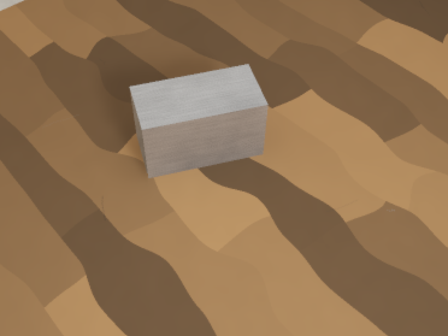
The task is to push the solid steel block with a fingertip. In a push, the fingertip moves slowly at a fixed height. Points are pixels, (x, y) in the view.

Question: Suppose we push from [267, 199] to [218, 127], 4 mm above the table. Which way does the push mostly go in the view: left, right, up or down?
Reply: up

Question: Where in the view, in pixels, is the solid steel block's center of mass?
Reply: [198, 121]

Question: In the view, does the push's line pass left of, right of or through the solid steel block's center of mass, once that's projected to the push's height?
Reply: Right of it

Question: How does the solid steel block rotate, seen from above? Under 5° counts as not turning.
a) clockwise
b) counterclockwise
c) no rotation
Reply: b
